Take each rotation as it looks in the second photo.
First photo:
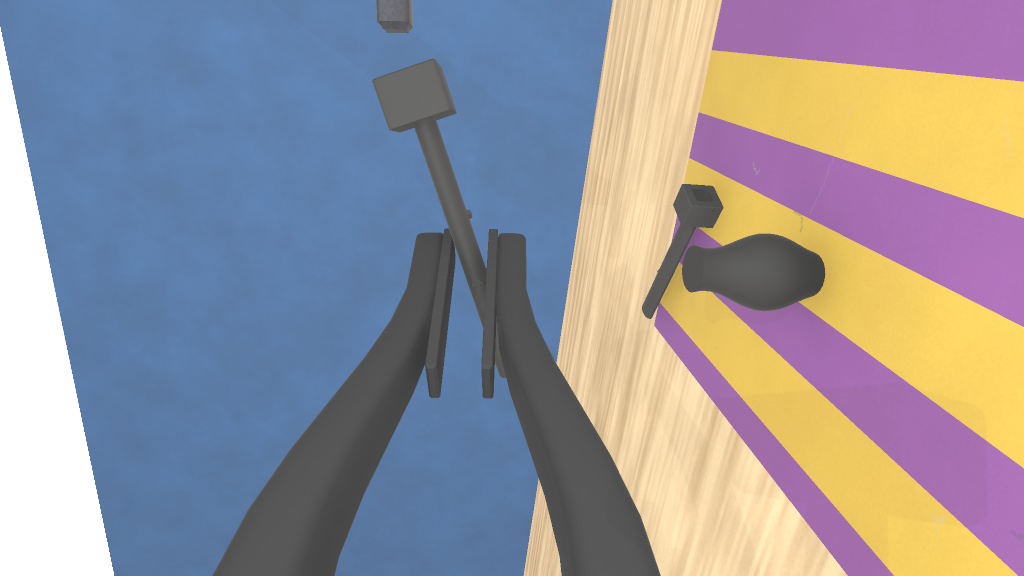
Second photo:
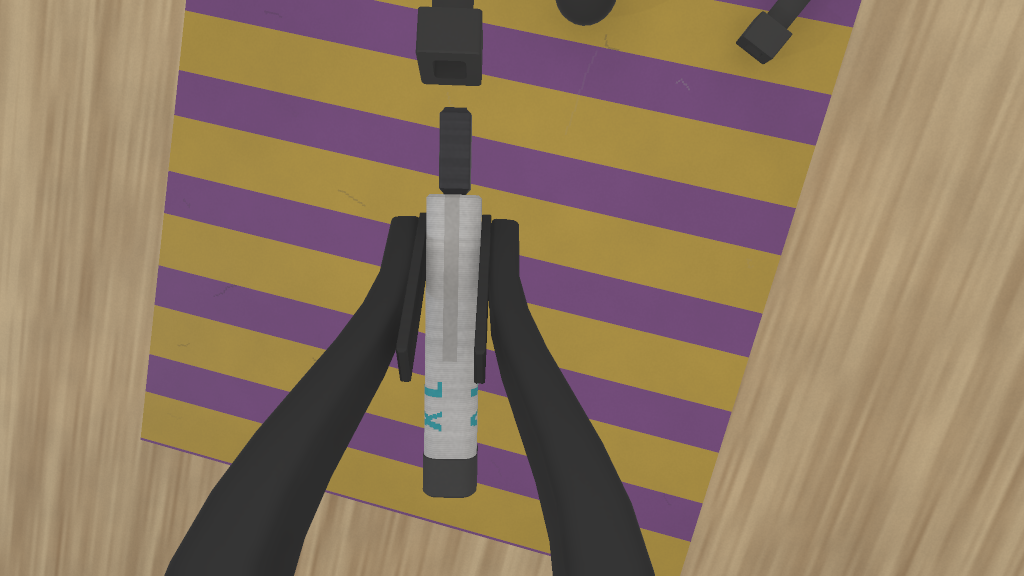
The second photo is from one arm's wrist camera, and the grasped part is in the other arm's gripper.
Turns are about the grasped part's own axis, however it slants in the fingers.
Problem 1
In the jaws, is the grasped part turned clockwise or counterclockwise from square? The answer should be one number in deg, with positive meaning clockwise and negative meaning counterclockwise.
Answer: 0.0
